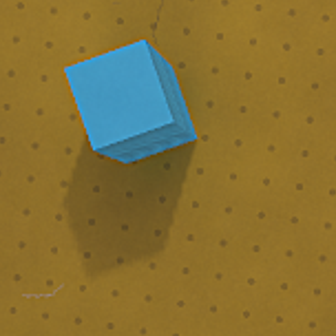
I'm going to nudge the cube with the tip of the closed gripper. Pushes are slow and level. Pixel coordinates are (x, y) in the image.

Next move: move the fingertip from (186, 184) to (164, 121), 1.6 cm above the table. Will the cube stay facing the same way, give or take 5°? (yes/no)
no

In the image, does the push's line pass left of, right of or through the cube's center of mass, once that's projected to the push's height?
Right of it

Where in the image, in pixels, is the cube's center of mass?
(135, 105)

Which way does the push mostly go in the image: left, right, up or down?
up
